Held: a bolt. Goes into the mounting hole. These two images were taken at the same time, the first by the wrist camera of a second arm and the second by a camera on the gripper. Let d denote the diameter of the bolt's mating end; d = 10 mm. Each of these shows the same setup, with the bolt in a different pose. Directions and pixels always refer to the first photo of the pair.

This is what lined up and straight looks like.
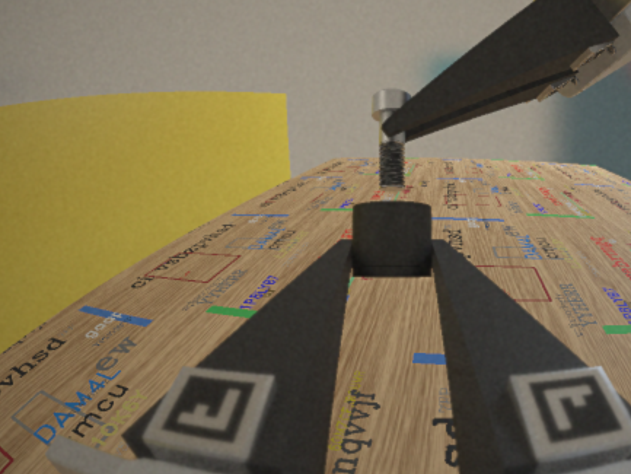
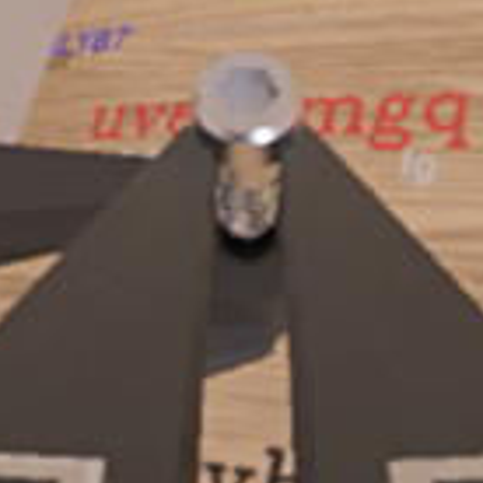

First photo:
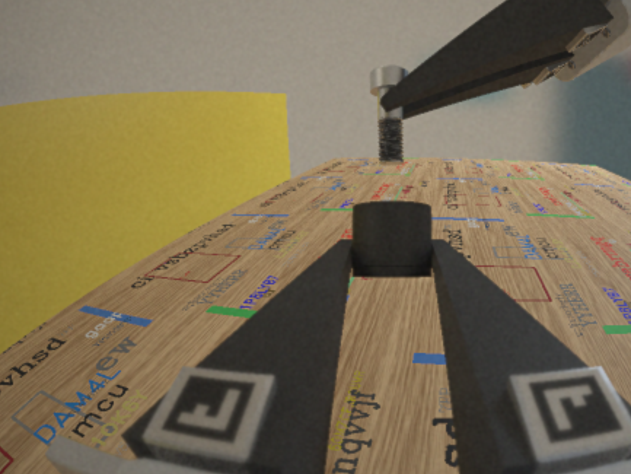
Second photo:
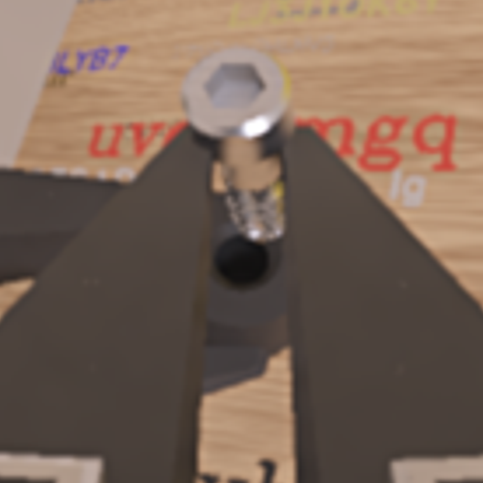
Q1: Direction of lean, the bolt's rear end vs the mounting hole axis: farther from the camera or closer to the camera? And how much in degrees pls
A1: Closer, 8 degrees
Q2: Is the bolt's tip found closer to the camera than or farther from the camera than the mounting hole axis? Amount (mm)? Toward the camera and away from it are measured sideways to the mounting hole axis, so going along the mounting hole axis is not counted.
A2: Farther, 3.5 mm
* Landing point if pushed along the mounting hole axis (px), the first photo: [391, 209]

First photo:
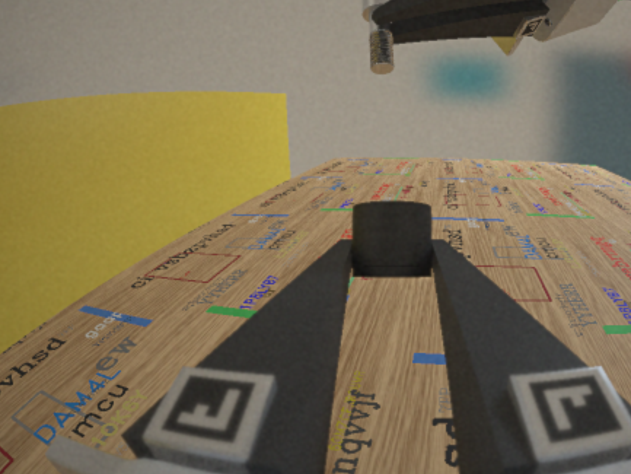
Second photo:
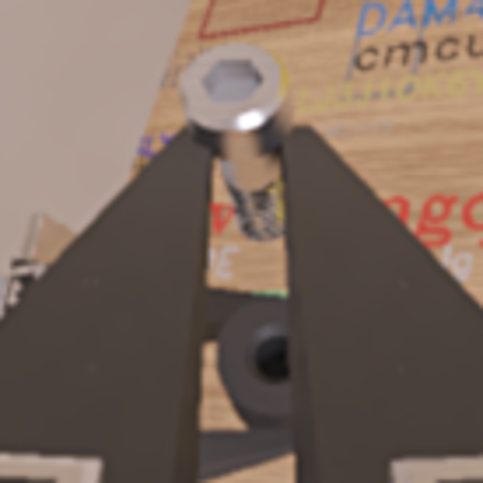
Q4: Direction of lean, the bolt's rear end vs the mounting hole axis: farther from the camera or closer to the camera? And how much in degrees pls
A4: Closer, 2 degrees
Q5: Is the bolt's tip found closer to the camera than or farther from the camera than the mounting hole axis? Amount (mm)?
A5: Farther, 2.5 mm
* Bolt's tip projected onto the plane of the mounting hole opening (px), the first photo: [381, 208]
